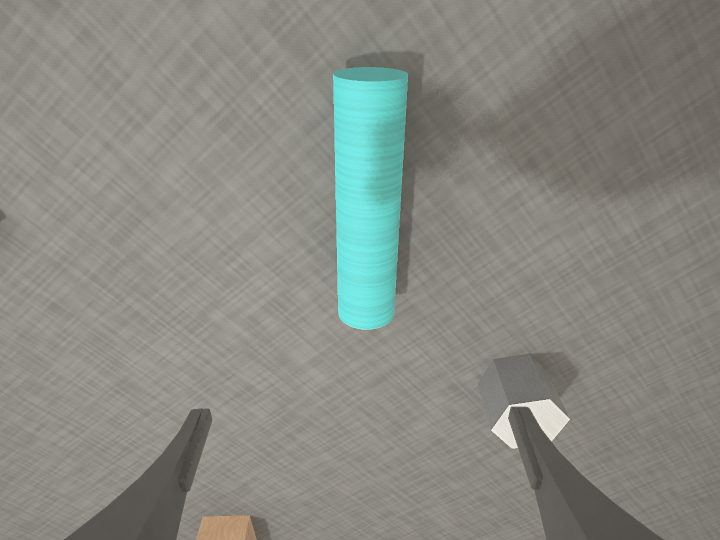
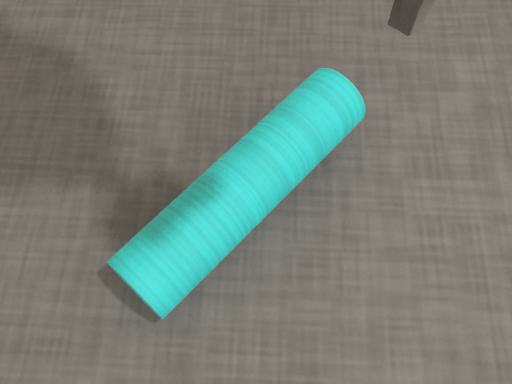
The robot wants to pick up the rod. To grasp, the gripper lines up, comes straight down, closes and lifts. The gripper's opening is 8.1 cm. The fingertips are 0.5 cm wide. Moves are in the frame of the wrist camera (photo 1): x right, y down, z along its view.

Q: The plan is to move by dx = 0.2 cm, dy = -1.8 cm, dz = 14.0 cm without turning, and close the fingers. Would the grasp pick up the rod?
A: Yes.

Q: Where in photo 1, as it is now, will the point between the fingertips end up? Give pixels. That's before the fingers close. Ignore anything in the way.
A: [363, 307]

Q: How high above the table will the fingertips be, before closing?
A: 1.7 cm

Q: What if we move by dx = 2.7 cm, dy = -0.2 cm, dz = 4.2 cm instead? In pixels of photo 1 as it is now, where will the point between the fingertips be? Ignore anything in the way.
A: [434, 371]

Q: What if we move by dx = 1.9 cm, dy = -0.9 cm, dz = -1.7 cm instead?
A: [439, 394]

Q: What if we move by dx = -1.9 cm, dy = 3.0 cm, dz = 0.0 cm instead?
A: [290, 524]

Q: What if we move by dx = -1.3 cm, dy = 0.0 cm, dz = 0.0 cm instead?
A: [312, 412]
